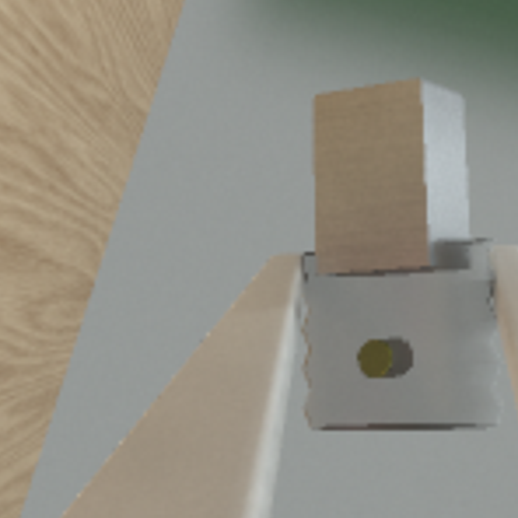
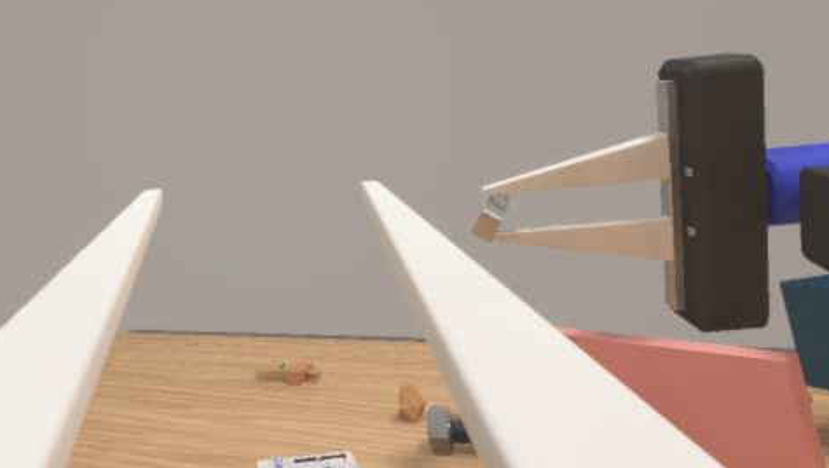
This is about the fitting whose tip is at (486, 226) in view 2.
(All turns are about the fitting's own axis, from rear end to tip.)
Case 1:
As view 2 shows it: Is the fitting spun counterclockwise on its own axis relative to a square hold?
no

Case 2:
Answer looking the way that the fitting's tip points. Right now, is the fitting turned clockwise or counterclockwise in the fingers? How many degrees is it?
29 degrees counterclockwise

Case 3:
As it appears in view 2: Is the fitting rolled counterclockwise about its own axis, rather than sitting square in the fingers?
no
